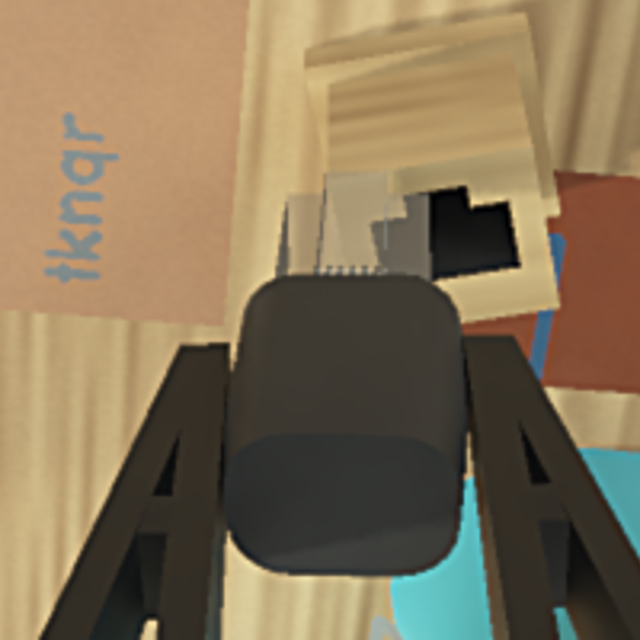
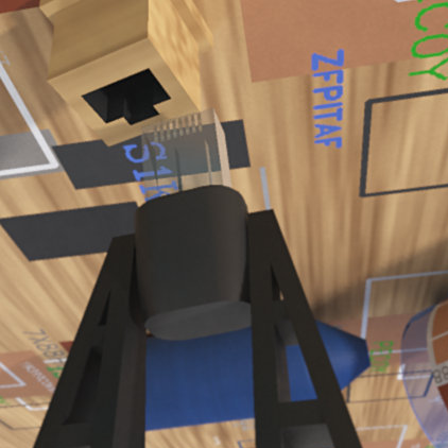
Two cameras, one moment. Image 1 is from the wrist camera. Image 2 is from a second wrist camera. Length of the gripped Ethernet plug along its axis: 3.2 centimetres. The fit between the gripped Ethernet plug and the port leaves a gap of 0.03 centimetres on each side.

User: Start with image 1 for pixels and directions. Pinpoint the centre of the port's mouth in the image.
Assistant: (446, 245)
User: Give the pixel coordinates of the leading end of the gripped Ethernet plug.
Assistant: (358, 227)
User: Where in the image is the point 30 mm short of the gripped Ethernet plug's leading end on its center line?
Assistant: (343, 481)
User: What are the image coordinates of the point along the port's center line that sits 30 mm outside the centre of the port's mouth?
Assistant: (475, 515)
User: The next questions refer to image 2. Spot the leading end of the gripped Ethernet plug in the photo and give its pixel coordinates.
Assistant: (183, 129)
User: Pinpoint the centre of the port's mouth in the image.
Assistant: (126, 97)
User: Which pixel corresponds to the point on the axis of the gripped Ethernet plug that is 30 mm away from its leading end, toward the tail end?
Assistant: (200, 306)
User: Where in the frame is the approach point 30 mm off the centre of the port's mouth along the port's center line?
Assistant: (118, 263)
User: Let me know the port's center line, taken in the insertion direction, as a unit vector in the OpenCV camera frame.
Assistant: [-0.02, -0.84, 0.54]
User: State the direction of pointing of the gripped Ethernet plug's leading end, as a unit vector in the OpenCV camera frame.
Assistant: [-0.09, -0.87, 0.48]
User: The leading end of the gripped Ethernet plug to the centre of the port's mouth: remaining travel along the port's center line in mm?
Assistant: 4.4 mm
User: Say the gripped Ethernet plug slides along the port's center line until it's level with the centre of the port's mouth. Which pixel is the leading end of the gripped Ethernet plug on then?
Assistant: (182, 108)
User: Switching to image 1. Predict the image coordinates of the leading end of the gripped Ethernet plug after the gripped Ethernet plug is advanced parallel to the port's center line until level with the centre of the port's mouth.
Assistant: (357, 197)
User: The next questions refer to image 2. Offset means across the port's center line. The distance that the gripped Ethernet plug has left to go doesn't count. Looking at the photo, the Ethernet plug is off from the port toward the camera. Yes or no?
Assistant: No
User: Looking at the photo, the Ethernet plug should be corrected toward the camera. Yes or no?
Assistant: Yes
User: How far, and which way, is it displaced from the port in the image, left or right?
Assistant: 8.9 mm right
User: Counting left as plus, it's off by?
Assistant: -8.9 mm
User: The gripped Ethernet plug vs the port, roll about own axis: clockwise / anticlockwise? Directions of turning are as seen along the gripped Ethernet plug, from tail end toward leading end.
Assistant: Clockwise
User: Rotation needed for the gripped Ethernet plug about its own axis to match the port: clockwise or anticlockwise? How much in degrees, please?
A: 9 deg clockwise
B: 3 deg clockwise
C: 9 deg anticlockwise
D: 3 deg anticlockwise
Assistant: C
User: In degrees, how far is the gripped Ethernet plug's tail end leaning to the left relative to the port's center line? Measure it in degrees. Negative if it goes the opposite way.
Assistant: -4
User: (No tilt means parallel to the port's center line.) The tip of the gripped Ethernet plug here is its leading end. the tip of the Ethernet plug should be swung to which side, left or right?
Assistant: right
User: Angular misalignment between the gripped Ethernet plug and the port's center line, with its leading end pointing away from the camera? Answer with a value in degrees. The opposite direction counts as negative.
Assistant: -3
